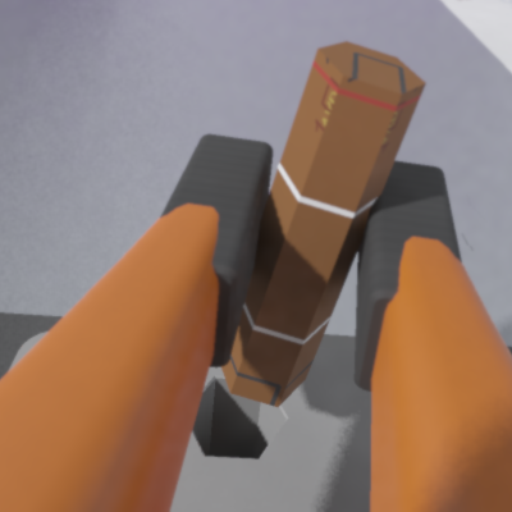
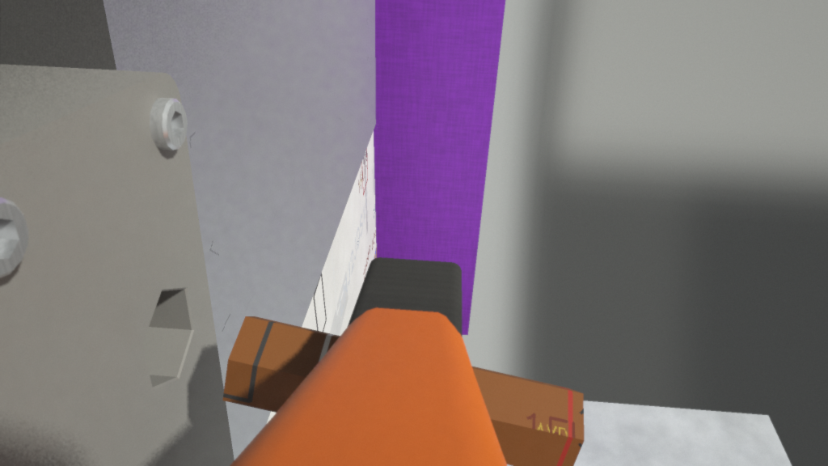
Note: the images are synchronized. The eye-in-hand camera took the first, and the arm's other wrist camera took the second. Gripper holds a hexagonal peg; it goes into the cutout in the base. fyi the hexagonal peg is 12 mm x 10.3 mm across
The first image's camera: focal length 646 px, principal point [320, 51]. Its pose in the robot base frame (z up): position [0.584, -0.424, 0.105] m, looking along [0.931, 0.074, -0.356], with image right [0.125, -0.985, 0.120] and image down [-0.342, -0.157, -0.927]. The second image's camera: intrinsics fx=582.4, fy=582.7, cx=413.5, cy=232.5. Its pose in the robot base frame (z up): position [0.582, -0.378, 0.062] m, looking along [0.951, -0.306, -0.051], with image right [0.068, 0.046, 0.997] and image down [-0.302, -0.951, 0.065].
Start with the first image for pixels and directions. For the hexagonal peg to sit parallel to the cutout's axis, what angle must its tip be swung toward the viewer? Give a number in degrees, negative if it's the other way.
0
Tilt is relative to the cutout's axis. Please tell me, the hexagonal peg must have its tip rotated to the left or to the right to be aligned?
To the right.
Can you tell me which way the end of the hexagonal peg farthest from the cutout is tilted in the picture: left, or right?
Right
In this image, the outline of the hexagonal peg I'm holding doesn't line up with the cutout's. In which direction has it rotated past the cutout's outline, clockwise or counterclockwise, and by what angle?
Clockwise, 6°.
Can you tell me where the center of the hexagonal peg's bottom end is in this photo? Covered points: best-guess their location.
[260, 366]
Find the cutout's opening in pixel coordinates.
[236, 414]
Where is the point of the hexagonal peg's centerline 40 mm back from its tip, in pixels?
[362, 93]
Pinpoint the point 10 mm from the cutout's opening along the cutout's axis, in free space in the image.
[241, 357]
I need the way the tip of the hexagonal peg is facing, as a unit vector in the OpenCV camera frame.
[-0.30, 0.89, 0.34]
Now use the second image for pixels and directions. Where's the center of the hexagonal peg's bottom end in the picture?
[239, 356]
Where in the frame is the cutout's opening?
[170, 336]
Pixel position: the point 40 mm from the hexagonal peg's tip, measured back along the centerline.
[543, 425]
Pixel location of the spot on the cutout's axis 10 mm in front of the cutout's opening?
[248, 342]
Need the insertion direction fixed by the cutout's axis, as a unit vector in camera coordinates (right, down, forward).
[-1.00, -0.06, 0.05]
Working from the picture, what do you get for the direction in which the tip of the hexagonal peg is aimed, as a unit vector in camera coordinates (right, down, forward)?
[-0.97, -0.23, -0.03]
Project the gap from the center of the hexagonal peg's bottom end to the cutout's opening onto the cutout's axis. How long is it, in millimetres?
8.5 mm
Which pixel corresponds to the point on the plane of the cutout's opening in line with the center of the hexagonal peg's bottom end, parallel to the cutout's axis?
[174, 351]
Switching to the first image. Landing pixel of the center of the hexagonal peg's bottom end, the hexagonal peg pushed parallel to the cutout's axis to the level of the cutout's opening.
[255, 414]
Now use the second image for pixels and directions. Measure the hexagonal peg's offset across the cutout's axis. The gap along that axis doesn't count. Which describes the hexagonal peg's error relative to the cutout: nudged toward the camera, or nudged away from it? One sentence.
It's nudged away from the camera.
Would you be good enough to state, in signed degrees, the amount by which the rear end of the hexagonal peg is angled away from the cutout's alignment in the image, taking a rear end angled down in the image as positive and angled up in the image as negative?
+8°
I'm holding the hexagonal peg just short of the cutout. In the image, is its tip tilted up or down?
Up
